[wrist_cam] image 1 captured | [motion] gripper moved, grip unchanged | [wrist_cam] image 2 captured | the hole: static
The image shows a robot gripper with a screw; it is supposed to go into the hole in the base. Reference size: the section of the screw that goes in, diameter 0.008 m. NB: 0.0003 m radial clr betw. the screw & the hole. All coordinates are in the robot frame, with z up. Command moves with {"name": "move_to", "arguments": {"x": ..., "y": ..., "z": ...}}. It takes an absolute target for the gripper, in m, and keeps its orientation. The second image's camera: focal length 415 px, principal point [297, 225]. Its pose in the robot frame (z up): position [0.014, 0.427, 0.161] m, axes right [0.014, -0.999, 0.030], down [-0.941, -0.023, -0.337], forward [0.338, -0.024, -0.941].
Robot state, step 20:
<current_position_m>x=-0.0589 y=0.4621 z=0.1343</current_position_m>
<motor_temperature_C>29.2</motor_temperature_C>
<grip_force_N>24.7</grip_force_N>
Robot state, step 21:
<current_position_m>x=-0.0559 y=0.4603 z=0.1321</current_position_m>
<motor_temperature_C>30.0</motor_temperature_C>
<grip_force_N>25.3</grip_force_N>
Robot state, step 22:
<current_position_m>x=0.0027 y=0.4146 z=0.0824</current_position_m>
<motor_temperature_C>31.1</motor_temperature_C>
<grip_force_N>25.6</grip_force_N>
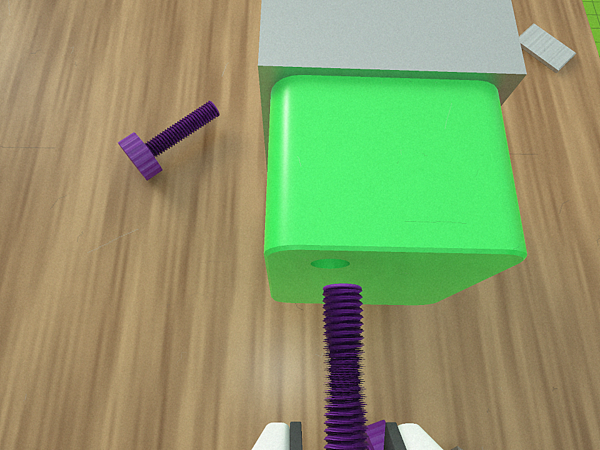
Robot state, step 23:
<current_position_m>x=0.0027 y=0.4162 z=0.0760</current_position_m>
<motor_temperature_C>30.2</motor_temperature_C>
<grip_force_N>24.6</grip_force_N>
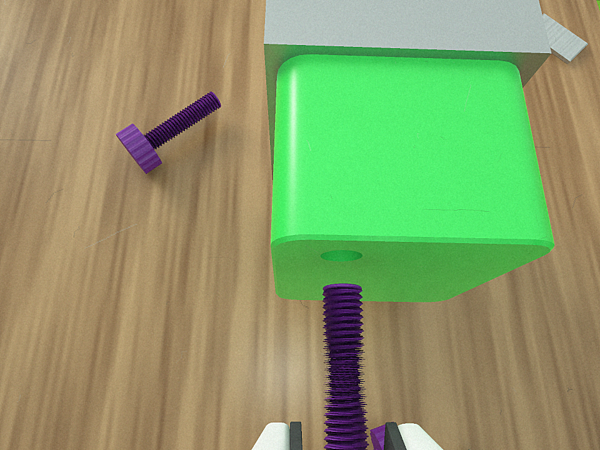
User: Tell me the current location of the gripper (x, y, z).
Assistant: x=0.0027 y=0.4162 z=0.0760
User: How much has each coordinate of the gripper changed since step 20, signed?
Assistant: x=0.0616 y=-0.0459 z=-0.0583
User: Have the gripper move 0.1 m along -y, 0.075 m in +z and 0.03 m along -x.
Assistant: {"name": "move_to", "arguments": {"x": -0.0273, "y": 0.3162, "z": 0.1510}}
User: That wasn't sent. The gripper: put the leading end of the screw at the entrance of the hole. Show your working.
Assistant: Now at x=0.0027 y=0.4162 z=0.0760
Move by x=0.0064 y=0.0000 z=-0.0001
x: 0.0027 + 0.0064 = 0.0091
y: 0.4162 + 0.0000 = 0.4162
z: 0.0760 - 0.0001 = 0.0759
So: {"name": "move_to", "arguments": {"x": 0.0091, "y": 0.4162, "z": 0.0759}}
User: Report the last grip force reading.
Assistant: 24.6 N
